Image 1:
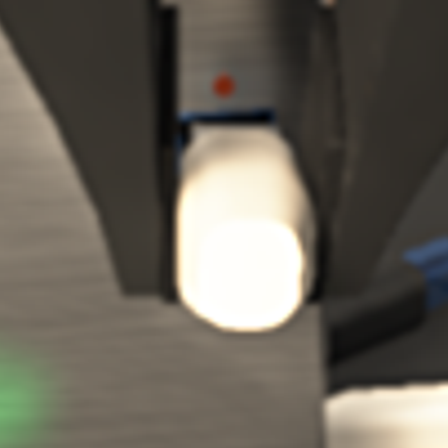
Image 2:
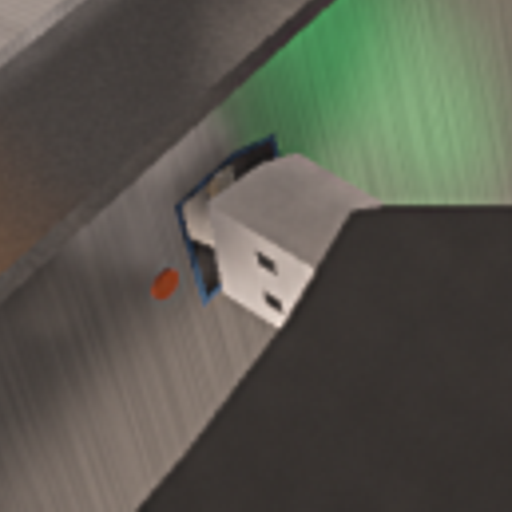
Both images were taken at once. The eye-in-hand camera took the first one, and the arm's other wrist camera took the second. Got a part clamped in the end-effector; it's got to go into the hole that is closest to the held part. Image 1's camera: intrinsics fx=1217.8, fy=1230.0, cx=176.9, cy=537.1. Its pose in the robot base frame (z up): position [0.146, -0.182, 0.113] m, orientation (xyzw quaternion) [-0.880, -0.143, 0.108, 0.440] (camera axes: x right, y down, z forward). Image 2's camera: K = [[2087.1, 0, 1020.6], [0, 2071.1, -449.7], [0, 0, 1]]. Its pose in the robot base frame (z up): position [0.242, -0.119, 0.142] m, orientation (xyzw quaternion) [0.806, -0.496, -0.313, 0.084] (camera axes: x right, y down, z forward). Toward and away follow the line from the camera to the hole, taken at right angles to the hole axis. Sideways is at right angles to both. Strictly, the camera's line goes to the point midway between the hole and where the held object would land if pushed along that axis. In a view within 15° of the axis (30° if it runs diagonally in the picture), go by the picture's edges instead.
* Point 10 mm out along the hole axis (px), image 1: x=229, y=194
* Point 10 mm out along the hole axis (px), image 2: x=352, y=259

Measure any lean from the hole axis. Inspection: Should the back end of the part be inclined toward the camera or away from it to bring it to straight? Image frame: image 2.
The back end should be inclined 4.1° away from the camera.

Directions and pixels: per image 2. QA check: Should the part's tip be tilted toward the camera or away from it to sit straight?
The tip should be tilted 4.1° toward the camera.
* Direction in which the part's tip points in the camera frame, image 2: [-0.84, -0.26, 0.47]
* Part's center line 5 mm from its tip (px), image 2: x=307, y=244
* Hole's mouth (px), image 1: x=226, y=156

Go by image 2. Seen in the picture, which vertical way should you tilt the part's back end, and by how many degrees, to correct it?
Up, 6.3°

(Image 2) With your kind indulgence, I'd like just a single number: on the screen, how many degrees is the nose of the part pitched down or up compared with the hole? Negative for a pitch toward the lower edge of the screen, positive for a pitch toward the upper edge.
+6.3°
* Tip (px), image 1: x=233, y=163
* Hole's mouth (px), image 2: x=237, y=211
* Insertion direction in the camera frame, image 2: [-0.91, -0.20, 0.37]
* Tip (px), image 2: x=256, y=213
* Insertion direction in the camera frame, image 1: [0.00, -0.59, 0.81]

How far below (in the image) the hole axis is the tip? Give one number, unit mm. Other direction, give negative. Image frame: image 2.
-0.3
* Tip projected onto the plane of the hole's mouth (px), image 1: x=233, y=156
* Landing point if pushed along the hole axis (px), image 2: x=235, y=204
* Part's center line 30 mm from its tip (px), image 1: x=245, y=249
